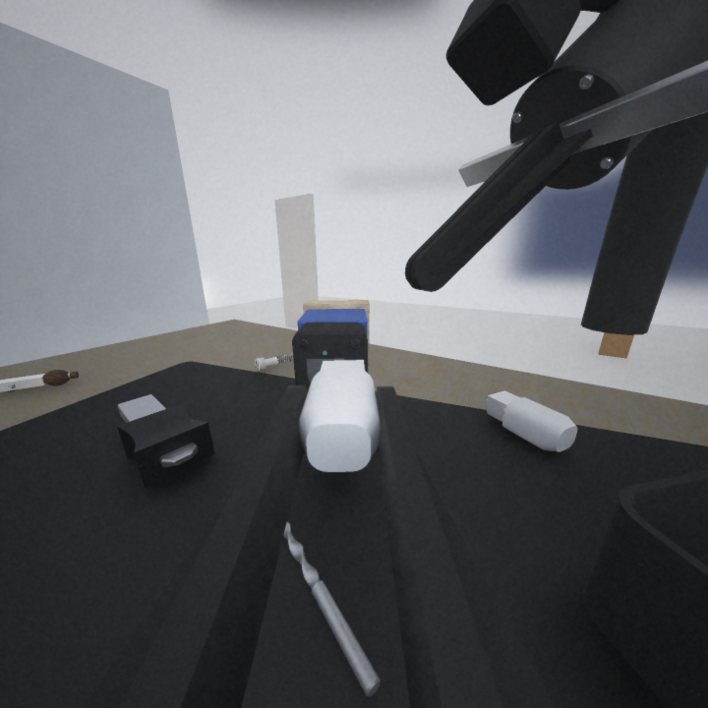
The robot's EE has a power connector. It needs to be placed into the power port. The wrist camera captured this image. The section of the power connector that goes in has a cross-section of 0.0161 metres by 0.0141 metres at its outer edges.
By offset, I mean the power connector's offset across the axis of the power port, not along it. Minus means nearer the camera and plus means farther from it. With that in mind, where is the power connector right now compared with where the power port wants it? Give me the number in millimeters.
-6.0 mm
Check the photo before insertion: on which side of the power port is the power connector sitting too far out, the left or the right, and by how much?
The right, 7.8 mm
